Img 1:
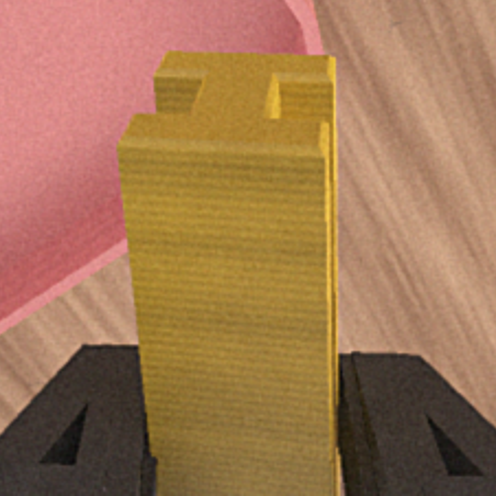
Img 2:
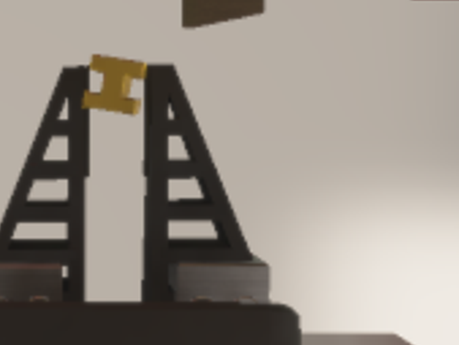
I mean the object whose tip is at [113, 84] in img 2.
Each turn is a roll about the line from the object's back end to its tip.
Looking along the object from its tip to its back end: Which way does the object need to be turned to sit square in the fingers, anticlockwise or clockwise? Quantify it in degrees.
10 degrees anticlockwise
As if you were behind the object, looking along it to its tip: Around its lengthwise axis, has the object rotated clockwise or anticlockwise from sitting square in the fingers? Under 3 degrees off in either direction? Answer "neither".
Anticlockwise
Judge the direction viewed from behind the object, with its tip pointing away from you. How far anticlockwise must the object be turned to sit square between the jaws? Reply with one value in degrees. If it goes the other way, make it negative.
-10
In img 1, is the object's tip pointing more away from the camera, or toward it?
Toward
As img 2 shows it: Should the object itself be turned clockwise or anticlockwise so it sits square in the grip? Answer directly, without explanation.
Anticlockwise
